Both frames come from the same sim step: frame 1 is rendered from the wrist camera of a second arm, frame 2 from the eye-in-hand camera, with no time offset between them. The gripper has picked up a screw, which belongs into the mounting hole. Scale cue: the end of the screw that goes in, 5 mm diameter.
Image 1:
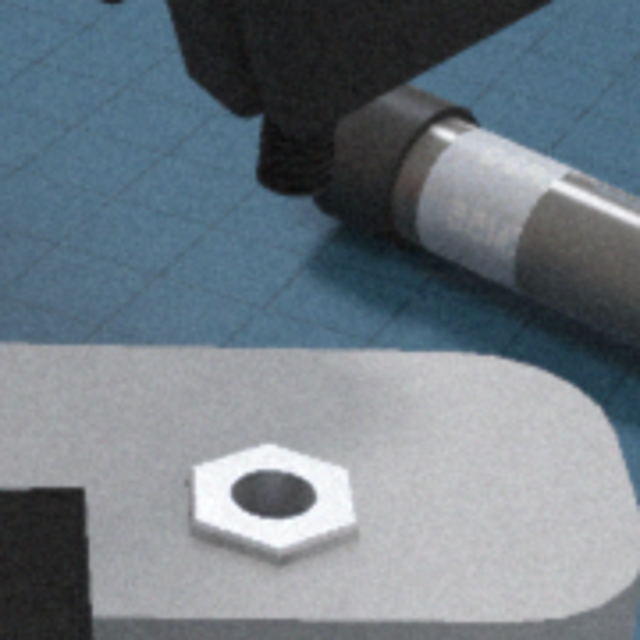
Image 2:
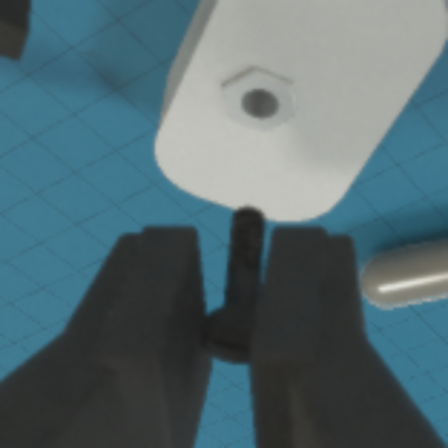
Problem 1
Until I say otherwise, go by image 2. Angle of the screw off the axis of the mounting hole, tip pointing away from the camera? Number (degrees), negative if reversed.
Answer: -2
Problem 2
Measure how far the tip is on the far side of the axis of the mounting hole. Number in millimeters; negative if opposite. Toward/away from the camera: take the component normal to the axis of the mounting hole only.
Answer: -0.3
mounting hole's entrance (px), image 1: [273, 494]
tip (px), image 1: [293, 181]
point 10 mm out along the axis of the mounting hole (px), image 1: [282, 371]
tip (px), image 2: [249, 216]
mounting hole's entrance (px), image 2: [260, 104]
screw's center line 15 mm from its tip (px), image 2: [241, 300]
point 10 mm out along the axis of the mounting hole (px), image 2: [255, 147]
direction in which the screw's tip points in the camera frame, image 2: [-0.02, -0.82, 0.57]
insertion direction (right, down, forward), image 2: [-0.01, -0.80, 0.61]
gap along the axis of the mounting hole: 24.4 mm
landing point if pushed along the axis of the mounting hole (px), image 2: [260, 102]
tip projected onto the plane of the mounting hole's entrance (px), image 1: [269, 494]
